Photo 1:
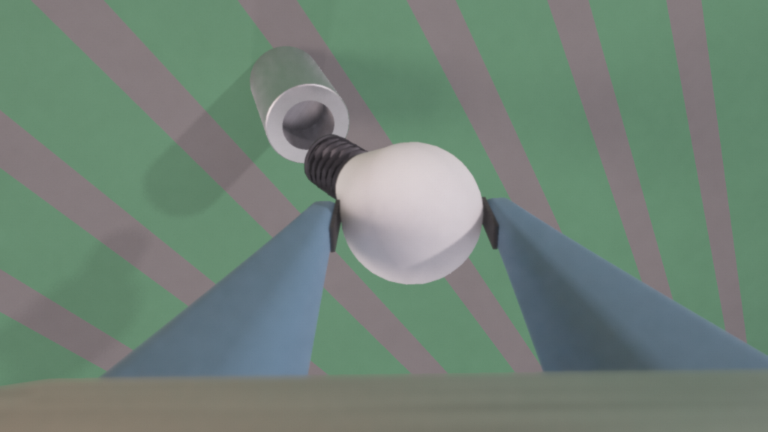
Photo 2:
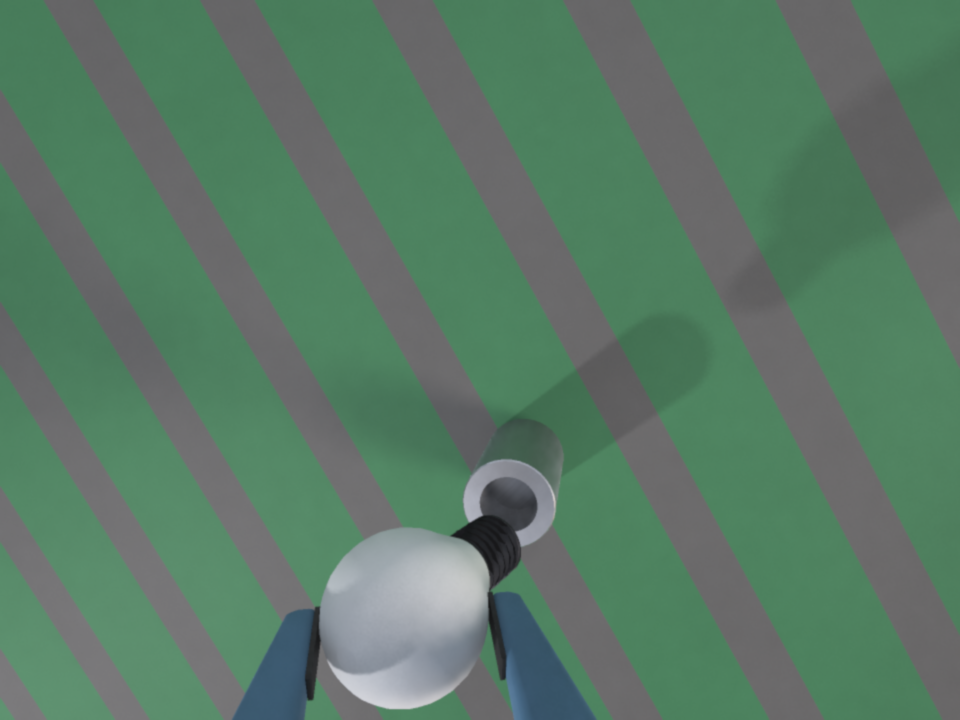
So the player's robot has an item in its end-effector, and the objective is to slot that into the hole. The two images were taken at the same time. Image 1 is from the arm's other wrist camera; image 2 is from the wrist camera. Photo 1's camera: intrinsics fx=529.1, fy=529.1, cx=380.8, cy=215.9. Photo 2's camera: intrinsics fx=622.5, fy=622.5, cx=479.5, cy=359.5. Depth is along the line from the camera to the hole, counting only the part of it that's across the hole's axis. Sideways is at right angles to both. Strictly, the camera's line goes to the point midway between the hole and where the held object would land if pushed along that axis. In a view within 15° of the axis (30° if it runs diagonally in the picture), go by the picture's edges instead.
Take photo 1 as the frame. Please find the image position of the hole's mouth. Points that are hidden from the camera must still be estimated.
x=308, y=125

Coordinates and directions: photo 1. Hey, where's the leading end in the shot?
x=326, y=159

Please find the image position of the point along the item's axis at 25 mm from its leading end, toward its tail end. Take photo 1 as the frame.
x=378, y=192

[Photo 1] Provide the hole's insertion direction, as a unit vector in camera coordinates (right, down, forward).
[-0.31, -0.53, 0.79]

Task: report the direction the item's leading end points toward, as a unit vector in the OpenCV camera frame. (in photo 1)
[-0.64, -0.43, 0.64]

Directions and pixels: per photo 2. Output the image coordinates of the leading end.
x=495, y=543

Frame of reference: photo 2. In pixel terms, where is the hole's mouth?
x=508, y=504

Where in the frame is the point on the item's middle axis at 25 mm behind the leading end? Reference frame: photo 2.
x=441, y=585

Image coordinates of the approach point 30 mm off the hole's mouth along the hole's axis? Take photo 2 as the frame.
x=492, y=551

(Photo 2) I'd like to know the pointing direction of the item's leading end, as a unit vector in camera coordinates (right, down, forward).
[0.53, -0.15, 0.83]

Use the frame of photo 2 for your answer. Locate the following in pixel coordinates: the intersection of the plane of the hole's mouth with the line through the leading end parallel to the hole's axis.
x=508, y=504

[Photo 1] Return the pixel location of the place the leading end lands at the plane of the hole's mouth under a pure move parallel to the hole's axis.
x=308, y=126

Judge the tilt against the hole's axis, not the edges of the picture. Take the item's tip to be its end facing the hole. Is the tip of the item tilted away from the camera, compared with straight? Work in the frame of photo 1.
No

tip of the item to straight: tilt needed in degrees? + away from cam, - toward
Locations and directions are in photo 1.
+8°

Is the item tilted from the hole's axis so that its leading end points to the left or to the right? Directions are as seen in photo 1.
Left

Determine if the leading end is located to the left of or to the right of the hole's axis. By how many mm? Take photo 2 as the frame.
0.0 mm
